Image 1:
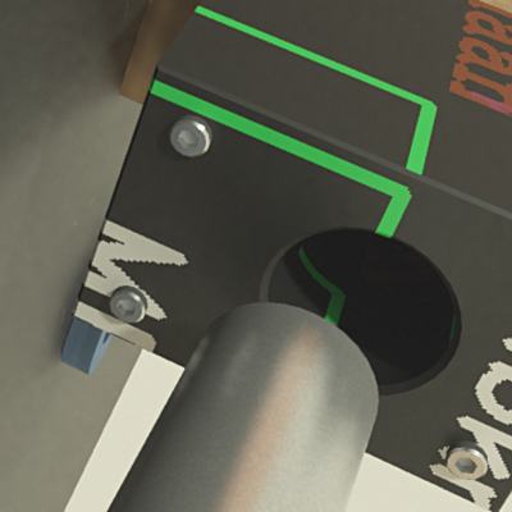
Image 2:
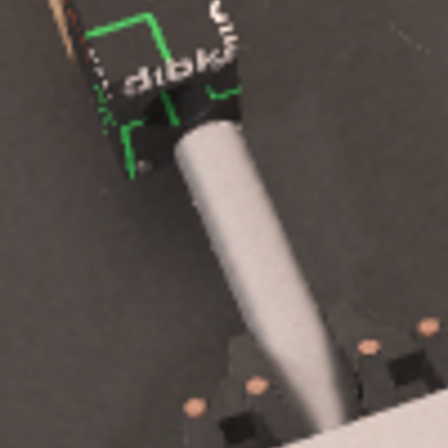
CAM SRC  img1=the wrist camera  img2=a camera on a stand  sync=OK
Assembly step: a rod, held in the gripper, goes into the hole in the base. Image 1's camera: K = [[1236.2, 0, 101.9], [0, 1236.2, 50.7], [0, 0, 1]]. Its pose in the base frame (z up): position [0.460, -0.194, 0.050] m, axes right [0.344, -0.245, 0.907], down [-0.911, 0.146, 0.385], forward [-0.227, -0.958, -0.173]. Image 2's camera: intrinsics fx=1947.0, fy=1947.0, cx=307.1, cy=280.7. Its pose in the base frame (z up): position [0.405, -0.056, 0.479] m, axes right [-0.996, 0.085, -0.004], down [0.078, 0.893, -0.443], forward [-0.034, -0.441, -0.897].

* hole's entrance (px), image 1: [357, 313]
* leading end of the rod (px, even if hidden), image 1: [290, 369]
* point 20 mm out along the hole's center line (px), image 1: [321, 450]
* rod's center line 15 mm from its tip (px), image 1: [244, 475]
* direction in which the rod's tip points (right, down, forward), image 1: [0.39, -0.39, 0.84]
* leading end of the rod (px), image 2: [204, 135]
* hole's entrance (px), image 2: [179, 107]
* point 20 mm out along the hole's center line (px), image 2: [206, 172]
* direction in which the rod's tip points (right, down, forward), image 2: [-0.37, -0.85, 0.36]
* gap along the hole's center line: 7.4 mm
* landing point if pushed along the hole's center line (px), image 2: [194, 111]
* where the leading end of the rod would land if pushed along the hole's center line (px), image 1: [305, 323]
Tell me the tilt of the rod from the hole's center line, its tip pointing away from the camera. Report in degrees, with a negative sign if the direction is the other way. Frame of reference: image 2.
-3.3
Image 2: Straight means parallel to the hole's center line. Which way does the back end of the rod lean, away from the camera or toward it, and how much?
Away from the camera, 3.3 degrees.
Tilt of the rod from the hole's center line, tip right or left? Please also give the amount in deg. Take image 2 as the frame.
left, 0.3 degrees
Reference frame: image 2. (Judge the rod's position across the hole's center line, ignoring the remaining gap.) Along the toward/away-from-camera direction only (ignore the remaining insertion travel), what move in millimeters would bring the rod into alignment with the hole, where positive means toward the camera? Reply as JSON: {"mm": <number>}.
{"mm": 4.7}
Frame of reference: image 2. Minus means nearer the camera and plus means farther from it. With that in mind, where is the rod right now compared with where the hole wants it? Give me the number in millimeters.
+4.7 mm
